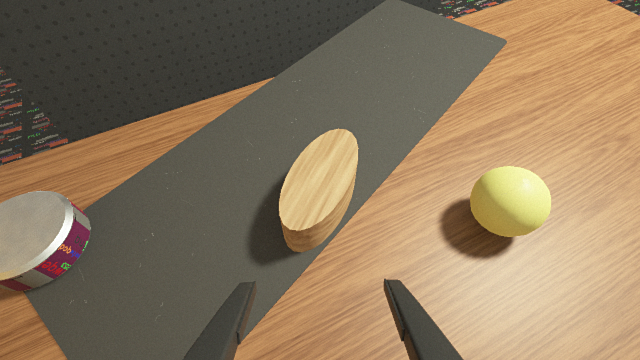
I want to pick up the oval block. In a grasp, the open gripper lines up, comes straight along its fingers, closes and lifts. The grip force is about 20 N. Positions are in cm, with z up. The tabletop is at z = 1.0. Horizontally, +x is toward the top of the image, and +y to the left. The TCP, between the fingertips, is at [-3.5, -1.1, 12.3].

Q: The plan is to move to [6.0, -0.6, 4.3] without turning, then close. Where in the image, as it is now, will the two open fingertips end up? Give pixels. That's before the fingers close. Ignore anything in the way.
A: [277, 207] and [352, 206]

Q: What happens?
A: It's held firmly, and lifts cleanly.

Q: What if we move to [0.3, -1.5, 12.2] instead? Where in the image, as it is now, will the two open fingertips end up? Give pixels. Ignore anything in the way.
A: [271, 223] and [384, 221]

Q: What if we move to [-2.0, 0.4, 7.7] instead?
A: [247, 285] and [348, 283]

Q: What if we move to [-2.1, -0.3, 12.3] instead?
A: [245, 262] and [366, 259]

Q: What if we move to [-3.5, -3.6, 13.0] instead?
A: [304, 281] and [436, 278]

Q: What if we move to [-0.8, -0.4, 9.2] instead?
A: [258, 259] and [361, 258]

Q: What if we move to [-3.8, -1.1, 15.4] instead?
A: [243, 270] and [395, 267]

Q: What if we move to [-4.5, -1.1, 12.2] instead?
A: [254, 306] and [385, 304]
